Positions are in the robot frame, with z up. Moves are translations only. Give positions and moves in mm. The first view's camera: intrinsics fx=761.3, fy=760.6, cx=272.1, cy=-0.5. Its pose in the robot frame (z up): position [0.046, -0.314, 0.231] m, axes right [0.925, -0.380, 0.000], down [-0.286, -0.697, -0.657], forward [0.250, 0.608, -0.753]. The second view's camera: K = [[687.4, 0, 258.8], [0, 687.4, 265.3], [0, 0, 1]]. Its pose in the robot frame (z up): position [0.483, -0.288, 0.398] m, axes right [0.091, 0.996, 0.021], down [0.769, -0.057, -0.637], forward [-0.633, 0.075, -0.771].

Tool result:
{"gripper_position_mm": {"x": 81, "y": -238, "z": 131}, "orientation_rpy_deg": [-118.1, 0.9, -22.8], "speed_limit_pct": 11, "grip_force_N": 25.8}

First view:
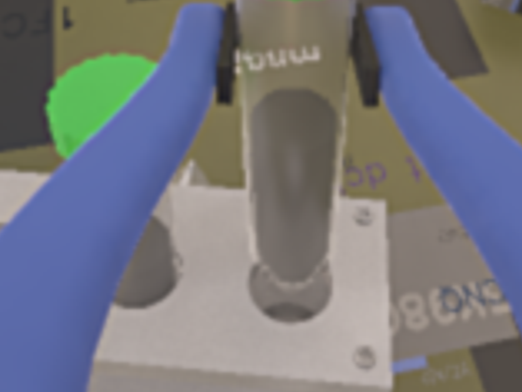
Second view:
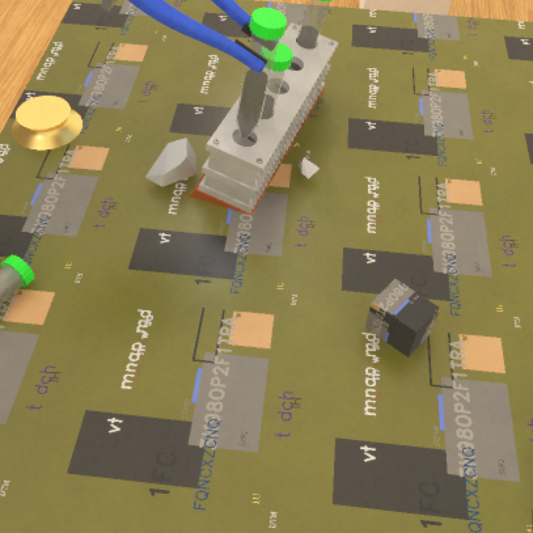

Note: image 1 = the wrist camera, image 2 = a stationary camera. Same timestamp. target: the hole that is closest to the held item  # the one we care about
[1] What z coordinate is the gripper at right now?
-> 131 mm
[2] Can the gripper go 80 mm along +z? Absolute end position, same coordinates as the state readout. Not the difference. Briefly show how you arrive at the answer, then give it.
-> Now at {"x": 81, "y": -238, "z": 131}
Move by {"x": 0, "y": 0, "z": 80}
x: 81 + 0 = 81
y: -238 + 0 = -238
z: 131 + 80 = 211
=> {"x": 81, "y": -238, "z": 211}
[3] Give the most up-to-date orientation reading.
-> [-118.1, 0.9, -22.8]
